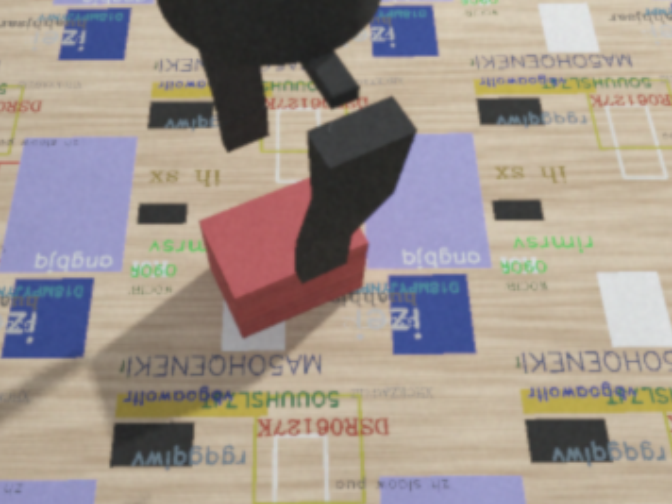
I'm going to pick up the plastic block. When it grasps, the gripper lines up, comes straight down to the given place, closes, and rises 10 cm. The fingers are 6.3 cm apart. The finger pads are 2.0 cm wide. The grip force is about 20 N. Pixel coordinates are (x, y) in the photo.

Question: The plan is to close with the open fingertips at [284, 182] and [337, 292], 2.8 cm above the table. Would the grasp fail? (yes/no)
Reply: no
